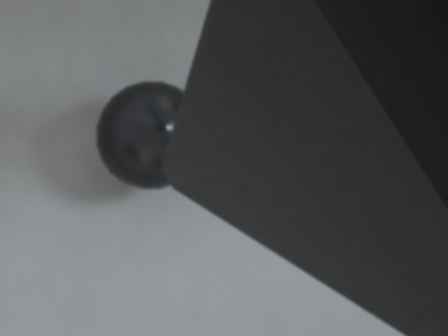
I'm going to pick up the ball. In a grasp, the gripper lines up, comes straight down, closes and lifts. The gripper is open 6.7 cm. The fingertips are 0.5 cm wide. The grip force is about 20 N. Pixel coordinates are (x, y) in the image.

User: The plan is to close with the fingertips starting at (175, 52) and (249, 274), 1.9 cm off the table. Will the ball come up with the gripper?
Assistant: No.
